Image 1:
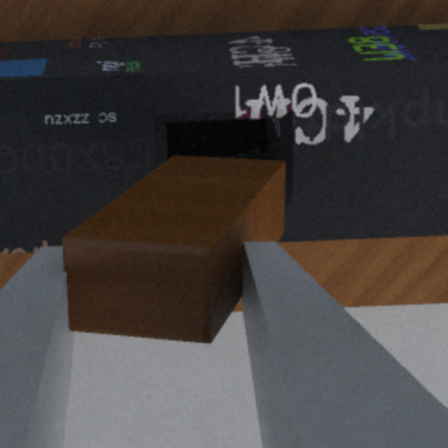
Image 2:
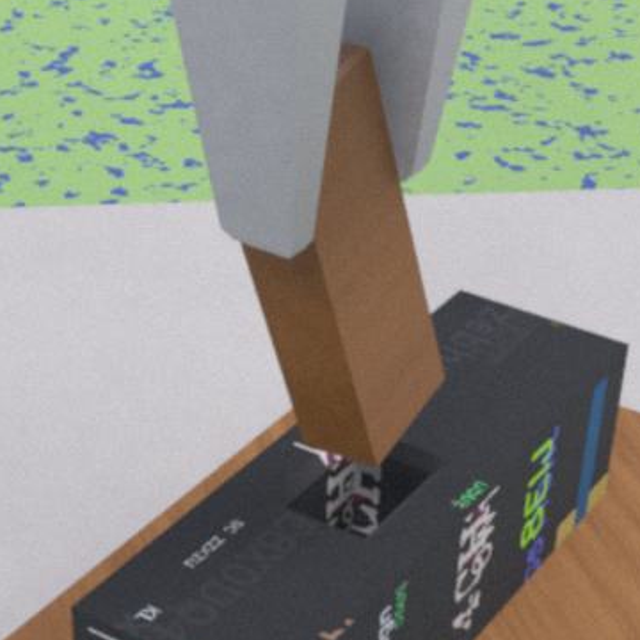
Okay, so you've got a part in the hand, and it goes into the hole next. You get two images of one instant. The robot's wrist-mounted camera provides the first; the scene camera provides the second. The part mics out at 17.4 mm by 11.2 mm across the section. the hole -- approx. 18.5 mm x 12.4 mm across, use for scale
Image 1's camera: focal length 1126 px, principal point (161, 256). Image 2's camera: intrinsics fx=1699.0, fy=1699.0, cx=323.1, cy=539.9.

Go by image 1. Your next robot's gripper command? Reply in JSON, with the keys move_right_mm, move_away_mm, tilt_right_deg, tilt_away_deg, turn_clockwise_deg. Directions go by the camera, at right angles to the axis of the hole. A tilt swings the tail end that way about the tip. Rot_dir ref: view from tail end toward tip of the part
{"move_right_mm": 0.3, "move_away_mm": -1.8, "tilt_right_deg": 14, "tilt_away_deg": 10, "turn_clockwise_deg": -1}
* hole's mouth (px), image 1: (224, 159)
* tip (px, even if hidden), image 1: (229, 193)
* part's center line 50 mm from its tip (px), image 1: (136, 290)
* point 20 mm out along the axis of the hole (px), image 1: (233, 202)
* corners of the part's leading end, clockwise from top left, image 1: (179, 159), (281, 164), (280, 227), (179, 220)
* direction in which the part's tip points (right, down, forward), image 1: [0.27, -0.27, 0.93]
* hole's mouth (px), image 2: (360, 479)
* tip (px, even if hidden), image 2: (376, 415)
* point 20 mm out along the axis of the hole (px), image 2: (367, 351)
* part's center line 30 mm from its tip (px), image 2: (326, 232)
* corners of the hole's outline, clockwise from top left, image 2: (284, 496), (356, 434), (433, 462), (363, 528)
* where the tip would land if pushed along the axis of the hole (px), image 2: (372, 483)
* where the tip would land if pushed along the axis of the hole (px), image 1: (225, 170)

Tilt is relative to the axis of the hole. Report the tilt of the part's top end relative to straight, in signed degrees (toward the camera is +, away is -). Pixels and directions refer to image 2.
+10°
